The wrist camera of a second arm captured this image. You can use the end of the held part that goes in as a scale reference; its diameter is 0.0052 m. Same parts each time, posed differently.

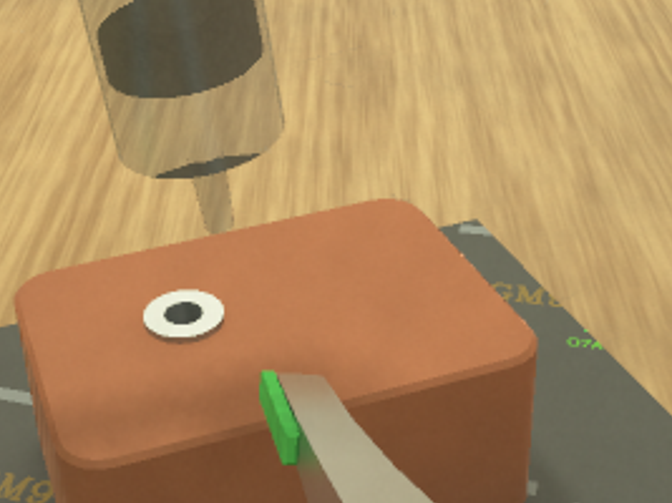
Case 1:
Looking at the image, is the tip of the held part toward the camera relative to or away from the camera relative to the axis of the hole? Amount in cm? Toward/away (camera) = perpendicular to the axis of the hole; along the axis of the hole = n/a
Toward, 1.80 cm
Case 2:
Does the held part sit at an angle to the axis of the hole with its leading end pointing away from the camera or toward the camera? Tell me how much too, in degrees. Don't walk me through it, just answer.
Away, 1 deg
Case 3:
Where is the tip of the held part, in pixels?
(220, 225)
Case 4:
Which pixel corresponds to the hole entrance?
(183, 313)

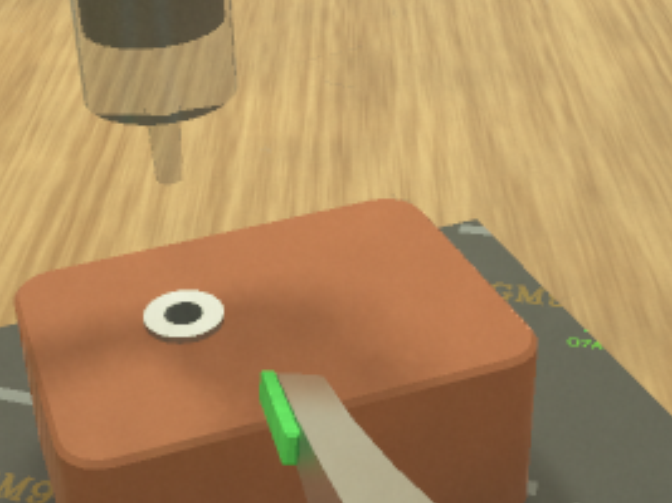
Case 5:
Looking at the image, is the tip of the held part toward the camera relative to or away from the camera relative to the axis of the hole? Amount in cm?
0.00 cm
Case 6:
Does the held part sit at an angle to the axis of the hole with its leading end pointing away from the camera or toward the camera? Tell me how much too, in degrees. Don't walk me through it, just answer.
0 deg
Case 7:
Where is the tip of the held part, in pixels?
(169, 177)
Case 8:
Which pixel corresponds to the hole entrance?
(183, 313)

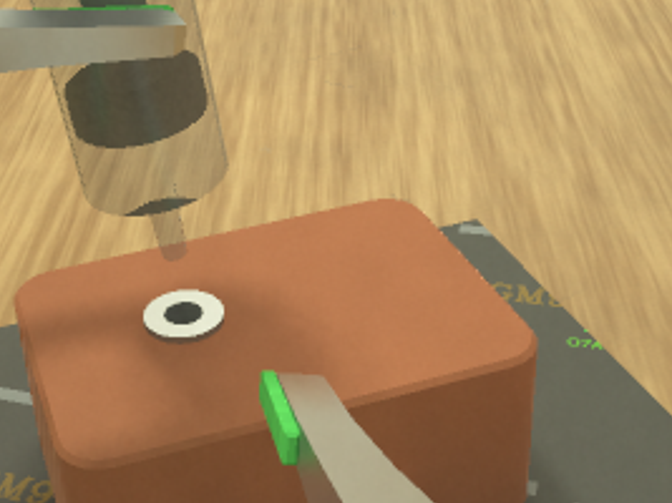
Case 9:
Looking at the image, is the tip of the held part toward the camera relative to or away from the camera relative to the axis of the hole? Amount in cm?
Away, 0.13 cm
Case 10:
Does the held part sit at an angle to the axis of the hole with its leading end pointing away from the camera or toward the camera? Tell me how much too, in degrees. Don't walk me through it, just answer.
Away, 1 deg
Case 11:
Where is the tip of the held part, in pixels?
(174, 253)
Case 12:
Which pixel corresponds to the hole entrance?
(183, 313)

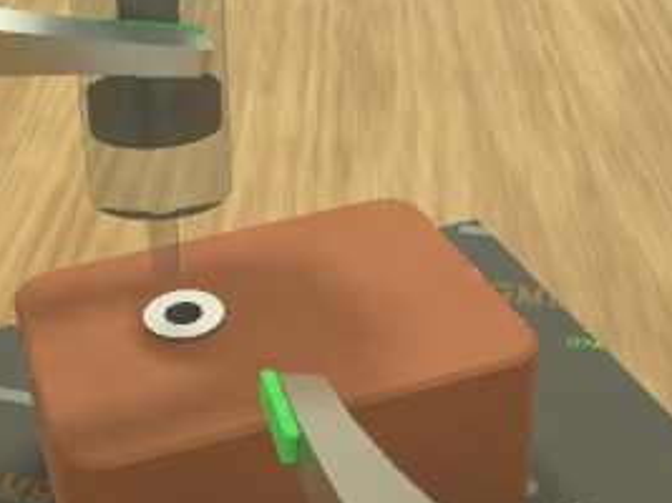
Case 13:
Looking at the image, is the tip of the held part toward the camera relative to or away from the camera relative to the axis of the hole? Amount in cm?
Away, 0.21 cm
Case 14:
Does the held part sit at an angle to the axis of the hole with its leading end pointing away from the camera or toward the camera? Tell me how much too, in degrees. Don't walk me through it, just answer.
Toward, 6 deg
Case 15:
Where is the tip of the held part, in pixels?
(166, 273)
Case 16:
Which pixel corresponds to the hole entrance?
(183, 313)

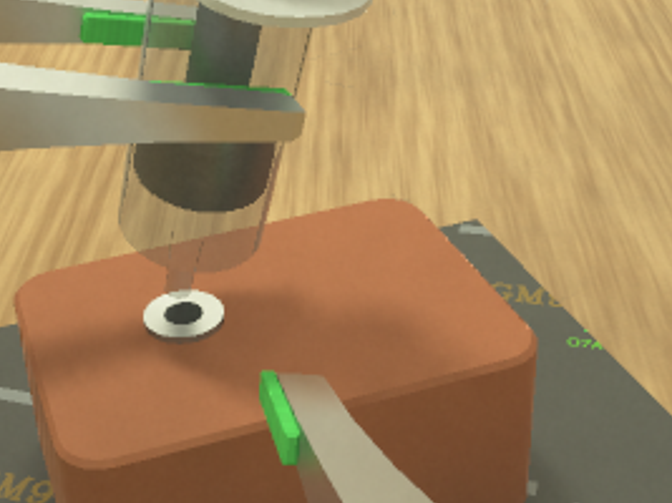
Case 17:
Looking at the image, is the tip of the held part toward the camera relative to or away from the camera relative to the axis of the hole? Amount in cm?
Away, 0.24 cm
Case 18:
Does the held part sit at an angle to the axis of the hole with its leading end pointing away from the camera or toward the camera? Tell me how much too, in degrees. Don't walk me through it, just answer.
Away, 11 deg
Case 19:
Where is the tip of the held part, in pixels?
(177, 289)
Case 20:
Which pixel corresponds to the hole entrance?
(183, 313)

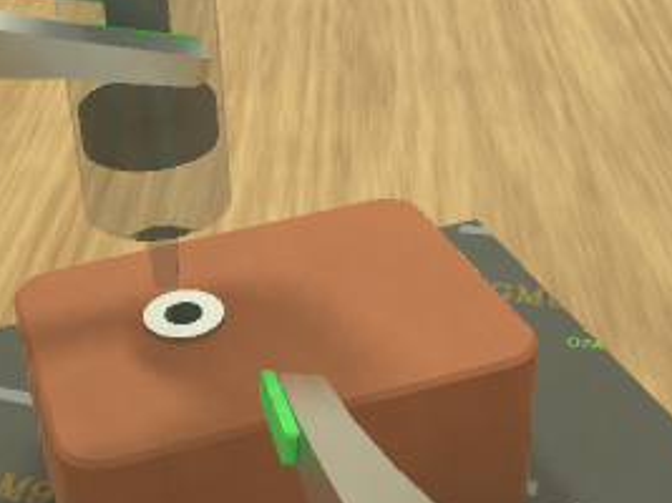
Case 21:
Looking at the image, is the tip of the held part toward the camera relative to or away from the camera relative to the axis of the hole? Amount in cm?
Toward, 0.04 cm
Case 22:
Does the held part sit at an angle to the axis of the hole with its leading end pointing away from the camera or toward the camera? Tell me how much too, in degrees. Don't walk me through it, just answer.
0 deg
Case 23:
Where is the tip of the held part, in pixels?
(166, 281)
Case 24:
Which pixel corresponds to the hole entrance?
(183, 313)

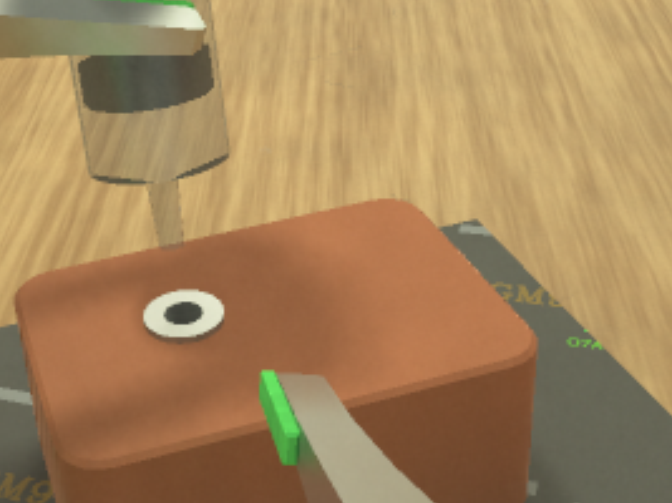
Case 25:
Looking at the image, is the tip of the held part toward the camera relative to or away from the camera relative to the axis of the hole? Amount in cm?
Away, 0.48 cm
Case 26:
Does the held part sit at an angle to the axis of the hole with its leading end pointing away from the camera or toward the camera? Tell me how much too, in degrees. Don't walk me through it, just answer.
Toward, 10 deg
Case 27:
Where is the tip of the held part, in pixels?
(171, 245)
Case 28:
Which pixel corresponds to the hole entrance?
(183, 313)

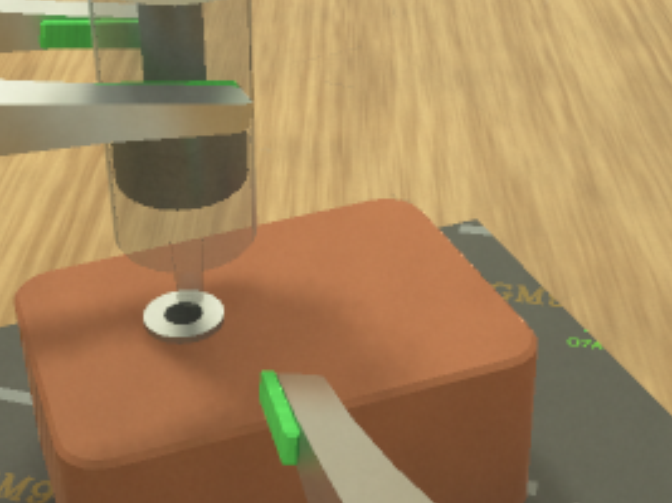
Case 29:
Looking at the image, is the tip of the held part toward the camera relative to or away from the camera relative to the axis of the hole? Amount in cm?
Away, 0.35 cm
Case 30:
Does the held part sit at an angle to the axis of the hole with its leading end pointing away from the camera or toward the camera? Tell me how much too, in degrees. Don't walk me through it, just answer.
Away, 6 deg
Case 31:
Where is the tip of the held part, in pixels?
(190, 298)
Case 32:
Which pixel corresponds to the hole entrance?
(183, 313)
